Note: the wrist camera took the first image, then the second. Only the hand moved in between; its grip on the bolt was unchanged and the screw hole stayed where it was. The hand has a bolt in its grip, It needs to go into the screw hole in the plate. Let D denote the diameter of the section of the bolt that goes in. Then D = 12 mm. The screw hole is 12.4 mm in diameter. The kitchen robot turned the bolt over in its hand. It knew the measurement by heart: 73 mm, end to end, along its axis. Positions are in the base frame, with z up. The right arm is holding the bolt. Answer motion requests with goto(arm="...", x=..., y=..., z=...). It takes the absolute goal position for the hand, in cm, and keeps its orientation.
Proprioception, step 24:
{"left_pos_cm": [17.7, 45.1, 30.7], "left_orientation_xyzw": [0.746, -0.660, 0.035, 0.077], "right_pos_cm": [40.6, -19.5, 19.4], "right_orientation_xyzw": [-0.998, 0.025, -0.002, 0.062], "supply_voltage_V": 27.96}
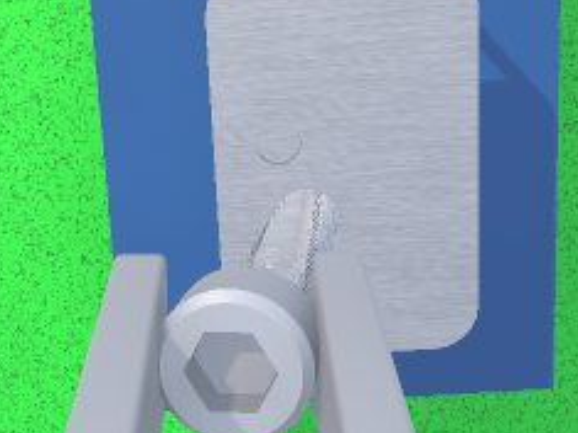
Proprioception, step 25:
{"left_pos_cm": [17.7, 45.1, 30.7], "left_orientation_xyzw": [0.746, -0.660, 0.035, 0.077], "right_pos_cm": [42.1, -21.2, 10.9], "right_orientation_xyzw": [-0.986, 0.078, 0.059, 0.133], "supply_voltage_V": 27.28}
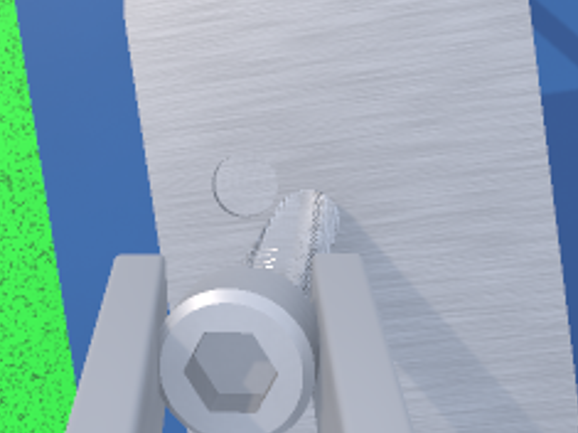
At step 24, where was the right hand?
[40.6, -19.5, 19.4]
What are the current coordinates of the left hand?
[17.7, 45.1, 30.7]
